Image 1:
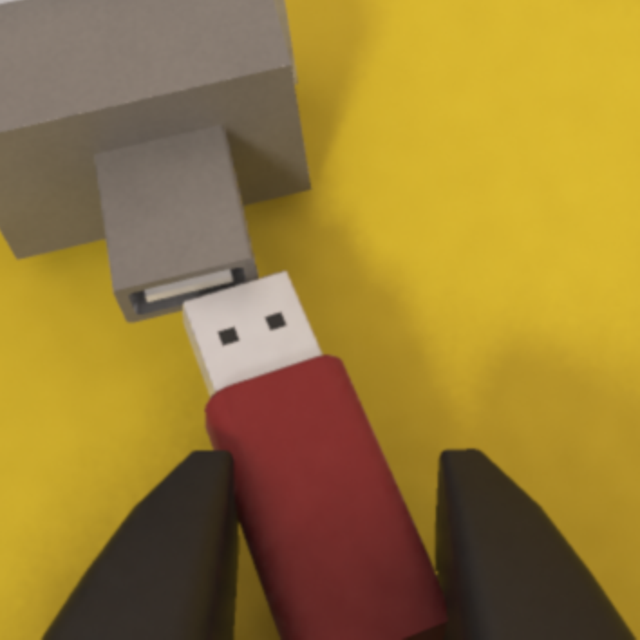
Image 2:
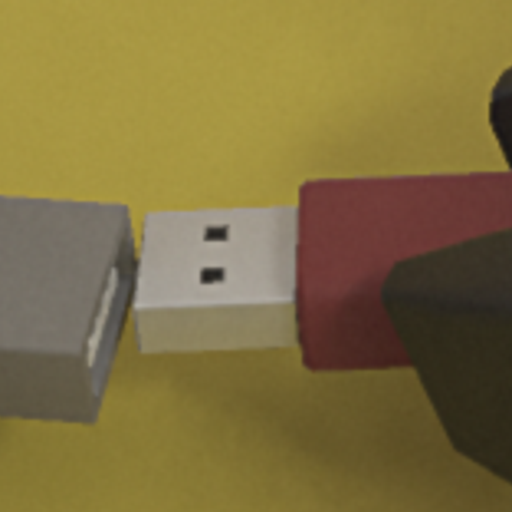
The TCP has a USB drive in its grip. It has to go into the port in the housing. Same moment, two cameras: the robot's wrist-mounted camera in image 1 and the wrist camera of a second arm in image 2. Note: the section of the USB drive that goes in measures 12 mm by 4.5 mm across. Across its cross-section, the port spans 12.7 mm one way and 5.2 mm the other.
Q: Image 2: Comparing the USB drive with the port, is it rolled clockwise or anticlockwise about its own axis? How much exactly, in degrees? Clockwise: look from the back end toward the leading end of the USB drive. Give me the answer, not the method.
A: 9 degrees clockwise

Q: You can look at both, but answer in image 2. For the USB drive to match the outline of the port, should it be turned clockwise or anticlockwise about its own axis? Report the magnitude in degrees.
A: 9 degrees anticlockwise

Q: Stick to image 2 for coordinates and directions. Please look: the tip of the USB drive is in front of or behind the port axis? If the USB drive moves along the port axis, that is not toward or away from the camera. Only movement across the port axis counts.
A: Behind

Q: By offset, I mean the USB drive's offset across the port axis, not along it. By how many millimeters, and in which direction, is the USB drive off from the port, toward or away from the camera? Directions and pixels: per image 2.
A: 4 mm away from the camera

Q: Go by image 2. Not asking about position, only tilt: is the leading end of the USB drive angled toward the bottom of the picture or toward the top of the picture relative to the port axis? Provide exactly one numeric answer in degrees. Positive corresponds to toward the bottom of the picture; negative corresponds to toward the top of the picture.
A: 7

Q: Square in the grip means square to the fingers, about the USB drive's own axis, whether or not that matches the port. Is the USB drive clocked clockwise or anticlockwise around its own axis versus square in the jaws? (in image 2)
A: Clockwise

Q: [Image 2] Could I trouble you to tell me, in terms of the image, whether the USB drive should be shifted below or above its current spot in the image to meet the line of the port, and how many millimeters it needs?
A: Below, 2 mm

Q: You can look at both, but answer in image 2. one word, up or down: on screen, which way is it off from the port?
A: up

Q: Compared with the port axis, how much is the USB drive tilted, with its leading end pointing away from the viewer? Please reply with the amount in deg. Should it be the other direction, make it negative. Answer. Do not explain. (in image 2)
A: -6

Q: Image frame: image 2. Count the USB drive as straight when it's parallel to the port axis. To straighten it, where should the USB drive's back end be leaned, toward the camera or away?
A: It should be leaned toward the camera.
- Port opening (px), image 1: (189,291)
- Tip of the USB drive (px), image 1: (234,295)
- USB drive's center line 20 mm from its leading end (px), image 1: (299,459)
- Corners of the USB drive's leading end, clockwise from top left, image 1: (181,301), (286,269), (285,290), (182,322)
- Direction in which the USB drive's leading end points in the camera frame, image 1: [-0.37, -0.72, 0.58]
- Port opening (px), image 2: (111,312)
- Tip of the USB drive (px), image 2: (141,281)
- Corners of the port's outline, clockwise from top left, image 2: (125,226), (134,275), (96,402), (86,352)
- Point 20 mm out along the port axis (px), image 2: (382,333)
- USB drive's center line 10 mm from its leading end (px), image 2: (274,276)
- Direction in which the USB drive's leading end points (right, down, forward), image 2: [-1.00, 0.04, -0.01]
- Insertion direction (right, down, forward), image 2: [-0.99, -0.07, 0.09]
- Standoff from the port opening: 1 mm
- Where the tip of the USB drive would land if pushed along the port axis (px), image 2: (127,280)
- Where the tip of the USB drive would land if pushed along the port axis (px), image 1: (232,287)

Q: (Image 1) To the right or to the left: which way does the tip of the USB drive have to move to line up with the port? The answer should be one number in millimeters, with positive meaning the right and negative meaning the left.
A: -5

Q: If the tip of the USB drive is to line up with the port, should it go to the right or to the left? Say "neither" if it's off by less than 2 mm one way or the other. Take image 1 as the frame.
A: Left

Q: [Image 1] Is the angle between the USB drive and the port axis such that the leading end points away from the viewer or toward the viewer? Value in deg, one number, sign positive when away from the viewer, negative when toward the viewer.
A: 1
